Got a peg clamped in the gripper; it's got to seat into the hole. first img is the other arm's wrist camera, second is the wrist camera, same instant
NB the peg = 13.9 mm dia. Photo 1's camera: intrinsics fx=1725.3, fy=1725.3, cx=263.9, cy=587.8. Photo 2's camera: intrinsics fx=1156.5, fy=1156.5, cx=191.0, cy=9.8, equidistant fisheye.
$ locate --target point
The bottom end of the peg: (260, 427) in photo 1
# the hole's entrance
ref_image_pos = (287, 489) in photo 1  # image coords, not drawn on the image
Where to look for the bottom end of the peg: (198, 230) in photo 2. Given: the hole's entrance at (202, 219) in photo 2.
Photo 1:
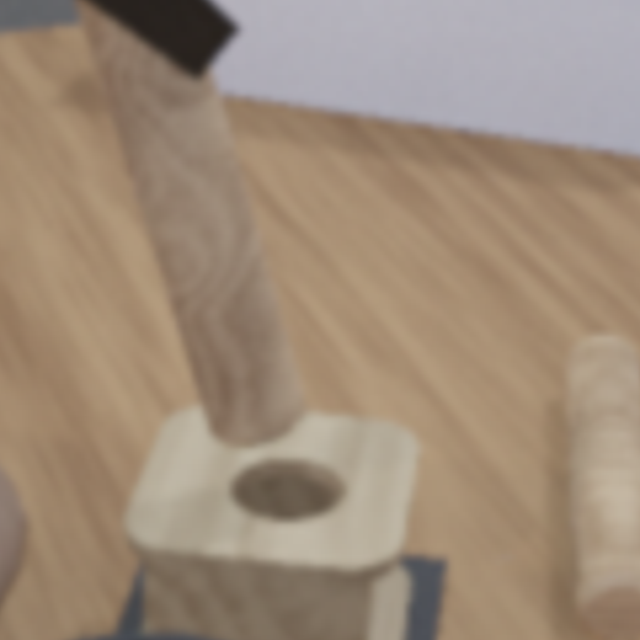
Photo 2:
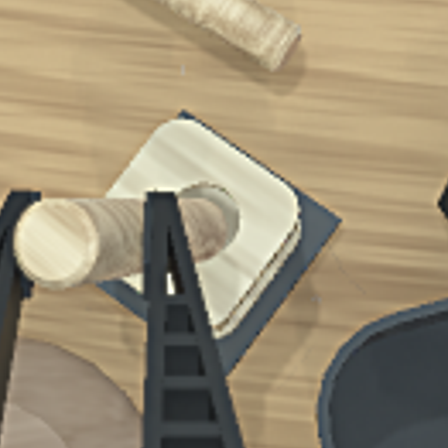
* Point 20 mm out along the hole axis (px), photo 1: (288, 366)
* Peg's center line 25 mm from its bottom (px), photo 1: (211, 262)
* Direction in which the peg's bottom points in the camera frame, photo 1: [0.25, 0.82, 0.51]
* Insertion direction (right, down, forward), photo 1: [0.00, 0.80, 0.60]
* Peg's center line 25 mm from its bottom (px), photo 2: (162, 233)
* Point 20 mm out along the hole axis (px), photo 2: (193, 202)
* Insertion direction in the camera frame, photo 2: [0.10, 0.35, 0.93]
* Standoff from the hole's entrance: 11.6 mm
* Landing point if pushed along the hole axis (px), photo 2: (203, 238)
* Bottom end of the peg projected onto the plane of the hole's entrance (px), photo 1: (260, 497)
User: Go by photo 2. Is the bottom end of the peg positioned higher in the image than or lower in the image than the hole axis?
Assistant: Lower
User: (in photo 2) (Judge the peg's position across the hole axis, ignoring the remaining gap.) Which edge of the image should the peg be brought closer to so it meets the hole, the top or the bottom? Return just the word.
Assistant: top
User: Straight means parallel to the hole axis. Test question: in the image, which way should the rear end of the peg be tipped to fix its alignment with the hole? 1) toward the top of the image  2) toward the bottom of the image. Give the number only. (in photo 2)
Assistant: 1
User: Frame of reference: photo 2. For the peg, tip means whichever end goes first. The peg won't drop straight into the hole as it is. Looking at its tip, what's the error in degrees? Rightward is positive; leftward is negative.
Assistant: +11°
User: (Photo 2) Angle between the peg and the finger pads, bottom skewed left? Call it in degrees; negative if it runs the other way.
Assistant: -16
